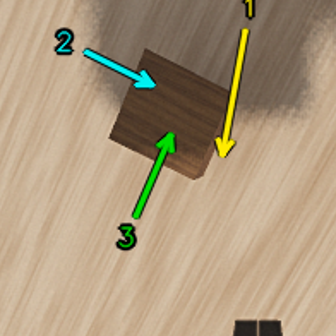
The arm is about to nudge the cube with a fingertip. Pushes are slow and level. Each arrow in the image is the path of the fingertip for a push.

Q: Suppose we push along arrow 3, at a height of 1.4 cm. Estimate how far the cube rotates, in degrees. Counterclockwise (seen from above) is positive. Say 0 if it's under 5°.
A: 0
